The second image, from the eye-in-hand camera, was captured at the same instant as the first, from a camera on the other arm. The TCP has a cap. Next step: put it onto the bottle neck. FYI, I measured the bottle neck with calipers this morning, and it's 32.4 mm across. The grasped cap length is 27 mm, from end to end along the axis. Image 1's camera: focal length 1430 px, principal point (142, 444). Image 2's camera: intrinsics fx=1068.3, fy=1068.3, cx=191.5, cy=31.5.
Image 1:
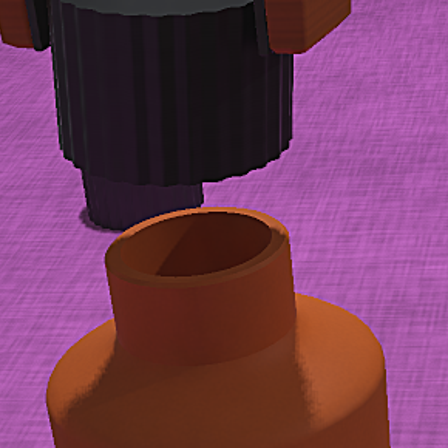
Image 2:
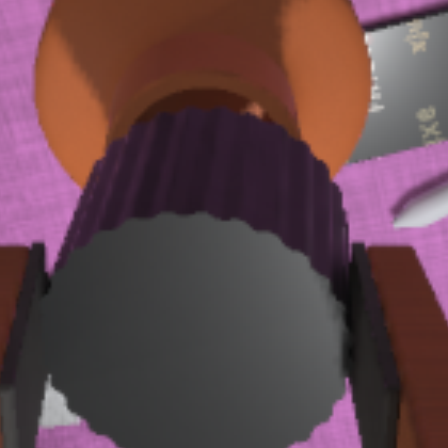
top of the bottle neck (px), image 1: (195, 242)
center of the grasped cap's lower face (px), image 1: (175, 137)
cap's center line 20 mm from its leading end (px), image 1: (171, 19)
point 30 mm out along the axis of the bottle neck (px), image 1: (173, 74)
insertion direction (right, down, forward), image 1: [0.14, 0.84, 0.52]
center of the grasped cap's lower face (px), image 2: (212, 226)
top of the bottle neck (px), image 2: (204, 161)
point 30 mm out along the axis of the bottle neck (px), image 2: (206, 272)
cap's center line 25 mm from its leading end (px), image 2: (194, 338)
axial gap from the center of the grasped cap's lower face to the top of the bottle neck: 19 mm
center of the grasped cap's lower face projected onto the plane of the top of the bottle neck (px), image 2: (210, 160)
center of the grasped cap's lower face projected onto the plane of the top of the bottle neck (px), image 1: (189, 243)
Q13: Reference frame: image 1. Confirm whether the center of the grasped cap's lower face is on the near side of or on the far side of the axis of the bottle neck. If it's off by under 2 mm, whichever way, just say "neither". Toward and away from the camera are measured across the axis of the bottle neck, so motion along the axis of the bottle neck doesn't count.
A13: neither
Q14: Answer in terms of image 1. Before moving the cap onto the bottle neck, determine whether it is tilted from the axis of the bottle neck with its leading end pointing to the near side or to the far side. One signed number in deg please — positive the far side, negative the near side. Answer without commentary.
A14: 3
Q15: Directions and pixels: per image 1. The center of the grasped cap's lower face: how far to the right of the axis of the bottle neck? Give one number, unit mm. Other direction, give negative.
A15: -1
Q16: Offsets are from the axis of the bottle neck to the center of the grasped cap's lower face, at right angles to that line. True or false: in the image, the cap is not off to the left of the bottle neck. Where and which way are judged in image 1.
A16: False
